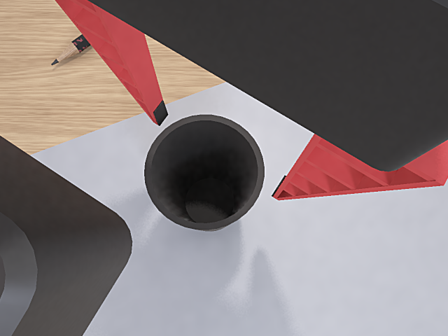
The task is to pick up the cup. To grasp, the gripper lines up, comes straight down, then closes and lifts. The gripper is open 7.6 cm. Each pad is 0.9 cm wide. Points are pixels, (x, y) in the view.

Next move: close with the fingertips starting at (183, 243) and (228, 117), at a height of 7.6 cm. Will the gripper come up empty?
No
